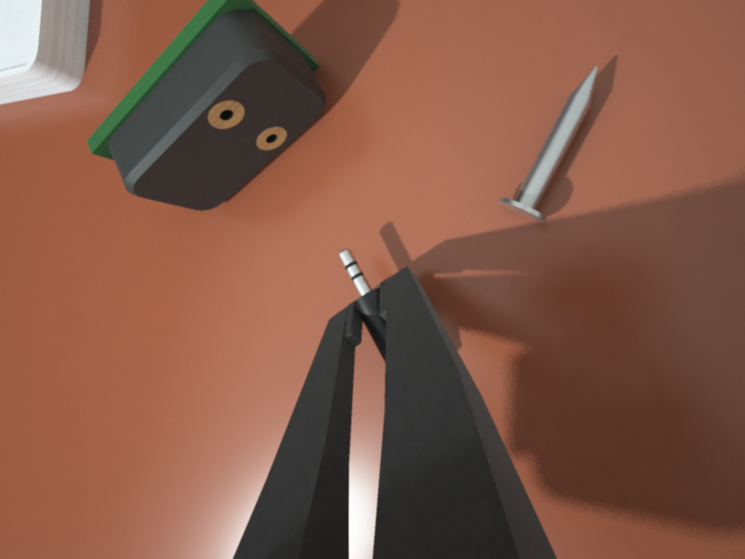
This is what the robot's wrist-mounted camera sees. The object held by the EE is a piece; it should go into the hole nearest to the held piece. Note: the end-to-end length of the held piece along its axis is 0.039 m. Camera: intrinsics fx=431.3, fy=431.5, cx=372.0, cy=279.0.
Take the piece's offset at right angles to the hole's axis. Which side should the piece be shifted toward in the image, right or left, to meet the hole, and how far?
Left, 3 mm
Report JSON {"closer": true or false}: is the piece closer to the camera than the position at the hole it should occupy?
{"closer": true}
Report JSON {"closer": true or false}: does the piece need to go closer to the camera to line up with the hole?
{"closer": false}
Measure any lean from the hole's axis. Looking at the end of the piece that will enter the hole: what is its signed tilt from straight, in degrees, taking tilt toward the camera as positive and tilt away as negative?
2.6°
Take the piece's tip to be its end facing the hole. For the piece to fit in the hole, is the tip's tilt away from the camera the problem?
No
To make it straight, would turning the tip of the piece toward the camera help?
No
